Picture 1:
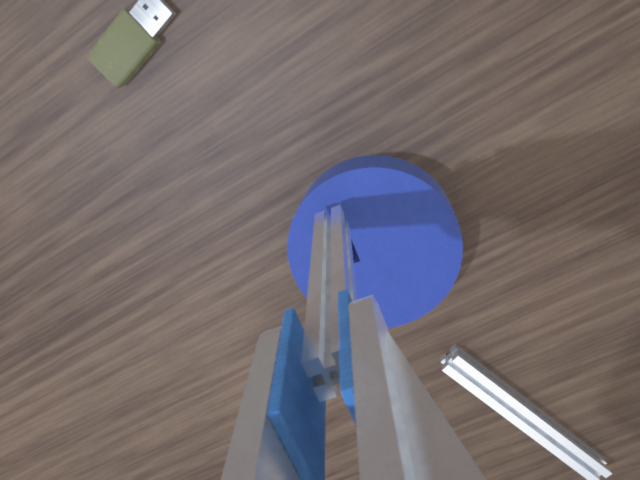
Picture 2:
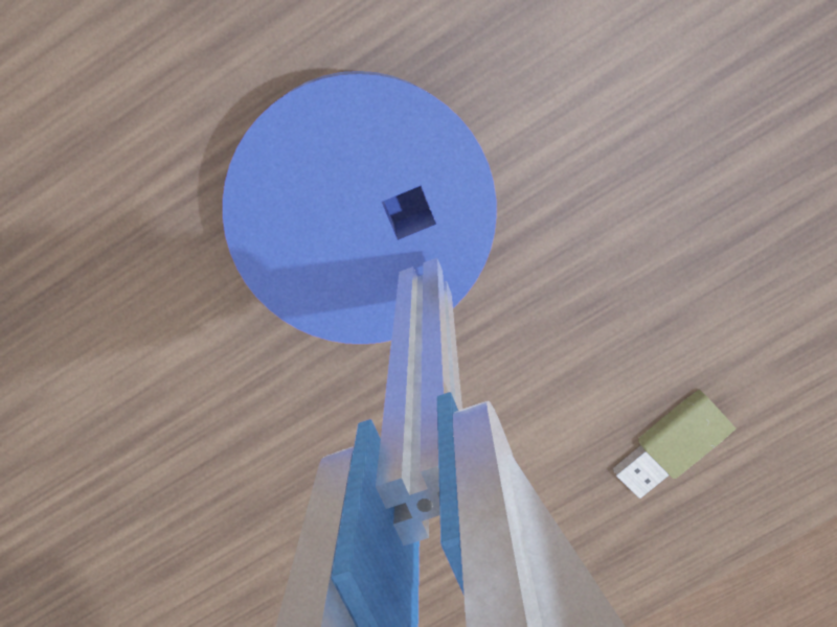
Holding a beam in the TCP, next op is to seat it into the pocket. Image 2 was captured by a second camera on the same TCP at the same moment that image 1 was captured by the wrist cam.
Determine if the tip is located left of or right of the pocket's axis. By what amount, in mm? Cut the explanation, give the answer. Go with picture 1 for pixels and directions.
Left, 6 mm
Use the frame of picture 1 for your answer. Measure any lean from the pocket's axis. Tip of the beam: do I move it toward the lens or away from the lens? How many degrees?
Toward the lens, 2°
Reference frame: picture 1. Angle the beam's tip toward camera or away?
toward
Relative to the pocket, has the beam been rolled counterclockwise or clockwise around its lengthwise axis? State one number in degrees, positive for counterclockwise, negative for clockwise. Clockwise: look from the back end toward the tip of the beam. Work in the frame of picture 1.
-1
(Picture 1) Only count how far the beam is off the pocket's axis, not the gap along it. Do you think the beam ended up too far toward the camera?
Yes
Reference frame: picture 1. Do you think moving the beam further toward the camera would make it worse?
Yes
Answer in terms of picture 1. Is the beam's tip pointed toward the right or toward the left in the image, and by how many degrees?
Toward the left, 5°
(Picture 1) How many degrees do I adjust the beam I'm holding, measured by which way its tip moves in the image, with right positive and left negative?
5°
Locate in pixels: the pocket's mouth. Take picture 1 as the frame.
[342, 253]
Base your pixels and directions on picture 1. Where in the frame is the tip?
[332, 221]
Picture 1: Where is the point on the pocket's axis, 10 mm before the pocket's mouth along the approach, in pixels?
[340, 263]
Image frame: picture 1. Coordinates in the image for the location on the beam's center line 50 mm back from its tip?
[333, 278]
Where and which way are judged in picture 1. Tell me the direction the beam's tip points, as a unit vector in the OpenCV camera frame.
[0.02, -0.35, 0.94]
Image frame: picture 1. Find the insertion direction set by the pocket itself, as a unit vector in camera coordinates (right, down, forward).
[0.11, -0.36, 0.92]
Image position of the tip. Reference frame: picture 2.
[425, 282]
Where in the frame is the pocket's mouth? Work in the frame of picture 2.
[409, 213]
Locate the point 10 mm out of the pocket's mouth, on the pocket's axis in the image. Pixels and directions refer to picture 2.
[412, 221]
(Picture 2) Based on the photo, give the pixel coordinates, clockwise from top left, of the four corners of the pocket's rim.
[381, 201], [421, 185], [436, 224], [397, 240]
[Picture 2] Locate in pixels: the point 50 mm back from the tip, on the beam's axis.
[425, 365]
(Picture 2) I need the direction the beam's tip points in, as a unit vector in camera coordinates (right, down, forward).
[0.02, -0.35, 0.94]
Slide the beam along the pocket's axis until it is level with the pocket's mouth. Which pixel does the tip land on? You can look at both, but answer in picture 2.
[422, 274]
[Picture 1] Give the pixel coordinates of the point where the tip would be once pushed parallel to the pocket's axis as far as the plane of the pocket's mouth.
[334, 214]
